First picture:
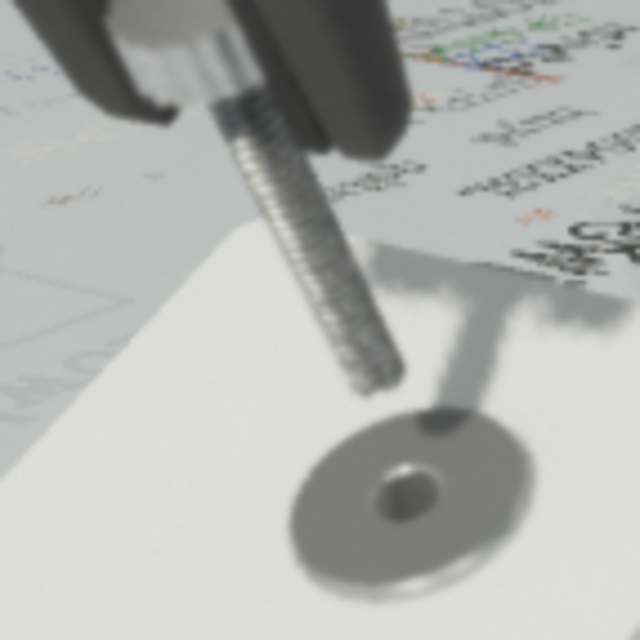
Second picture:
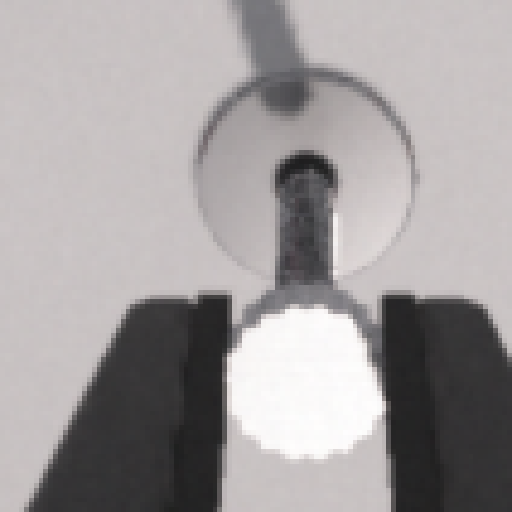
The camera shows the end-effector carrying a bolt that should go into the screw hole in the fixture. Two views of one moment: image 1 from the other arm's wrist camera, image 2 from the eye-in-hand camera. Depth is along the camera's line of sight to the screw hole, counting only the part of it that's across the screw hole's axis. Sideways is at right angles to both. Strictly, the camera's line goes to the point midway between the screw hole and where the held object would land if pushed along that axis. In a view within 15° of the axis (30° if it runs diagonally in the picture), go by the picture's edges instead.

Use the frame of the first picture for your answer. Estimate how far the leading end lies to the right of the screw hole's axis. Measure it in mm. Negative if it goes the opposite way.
1.5

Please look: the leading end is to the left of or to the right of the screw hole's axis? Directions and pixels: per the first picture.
Right
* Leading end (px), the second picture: (306, 196)
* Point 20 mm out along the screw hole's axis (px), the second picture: (302, 276)
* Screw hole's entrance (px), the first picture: (406, 493)

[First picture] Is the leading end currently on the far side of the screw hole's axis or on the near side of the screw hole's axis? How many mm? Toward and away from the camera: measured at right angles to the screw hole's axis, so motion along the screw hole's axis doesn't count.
1.1 mm to the far side

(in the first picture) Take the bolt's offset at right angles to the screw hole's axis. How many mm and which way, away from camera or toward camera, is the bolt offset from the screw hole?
1.1 mm away from the camera.
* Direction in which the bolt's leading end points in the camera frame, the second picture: [0.00, -0.22, 0.98]
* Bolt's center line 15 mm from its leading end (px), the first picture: (293, 203)
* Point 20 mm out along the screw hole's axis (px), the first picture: (300, 264)
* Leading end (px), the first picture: (379, 378)
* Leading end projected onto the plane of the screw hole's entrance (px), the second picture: (307, 159)
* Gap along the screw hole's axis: 8.8 mm
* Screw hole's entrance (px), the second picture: (305, 182)

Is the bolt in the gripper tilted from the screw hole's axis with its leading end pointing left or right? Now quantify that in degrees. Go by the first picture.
1° right
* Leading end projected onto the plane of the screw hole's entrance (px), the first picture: (422, 474)

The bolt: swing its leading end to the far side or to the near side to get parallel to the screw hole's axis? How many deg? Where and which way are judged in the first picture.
2° to the near side

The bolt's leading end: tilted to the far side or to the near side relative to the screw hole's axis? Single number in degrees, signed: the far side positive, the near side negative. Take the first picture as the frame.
2
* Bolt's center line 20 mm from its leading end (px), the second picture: (306, 311)
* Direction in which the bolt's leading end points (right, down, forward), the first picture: [0.24, 0.62, 0.75]
